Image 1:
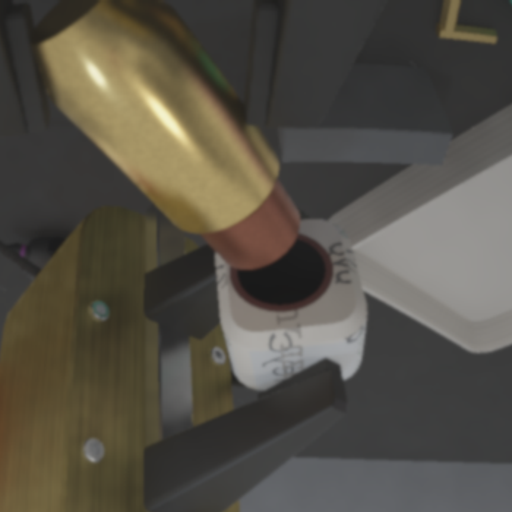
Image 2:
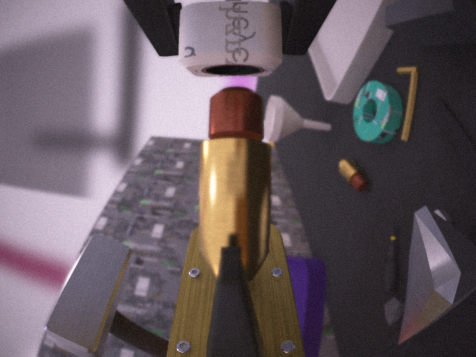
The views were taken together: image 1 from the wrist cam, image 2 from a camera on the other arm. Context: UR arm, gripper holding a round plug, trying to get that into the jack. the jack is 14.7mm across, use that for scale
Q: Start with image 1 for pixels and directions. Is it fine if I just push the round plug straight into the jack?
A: Not yet. Swing the round plug's tail end 19 degrees right, pivoting on its leading end. Move the round plug 2 mm right and 1 mm closer to the camera. Then push it straight in.

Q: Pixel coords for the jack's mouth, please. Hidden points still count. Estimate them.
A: (281, 269)

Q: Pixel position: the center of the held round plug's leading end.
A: (263, 239)

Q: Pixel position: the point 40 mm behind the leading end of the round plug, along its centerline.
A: (106, 47)

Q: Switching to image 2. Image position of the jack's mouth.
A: (233, 70)

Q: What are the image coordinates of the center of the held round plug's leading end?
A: (236, 94)

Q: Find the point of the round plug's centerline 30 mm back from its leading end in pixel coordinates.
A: (234, 211)

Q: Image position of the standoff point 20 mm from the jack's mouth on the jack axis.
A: (233, 142)

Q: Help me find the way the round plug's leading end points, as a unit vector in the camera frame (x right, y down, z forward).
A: [0.02, -1.00, 0.05]

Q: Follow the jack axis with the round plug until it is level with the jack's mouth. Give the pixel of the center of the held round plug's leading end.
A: (236, 69)

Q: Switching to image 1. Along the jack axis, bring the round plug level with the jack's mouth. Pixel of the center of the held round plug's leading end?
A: (267, 266)
